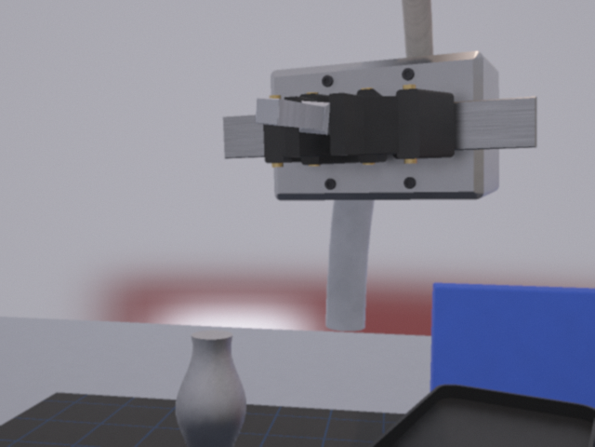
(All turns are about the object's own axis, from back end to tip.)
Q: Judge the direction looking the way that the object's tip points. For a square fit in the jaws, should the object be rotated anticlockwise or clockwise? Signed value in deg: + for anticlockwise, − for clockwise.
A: -7

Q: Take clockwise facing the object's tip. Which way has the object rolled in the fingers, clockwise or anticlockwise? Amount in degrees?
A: clockwise, 7°

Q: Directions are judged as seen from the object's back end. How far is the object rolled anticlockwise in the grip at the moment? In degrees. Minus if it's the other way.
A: 7
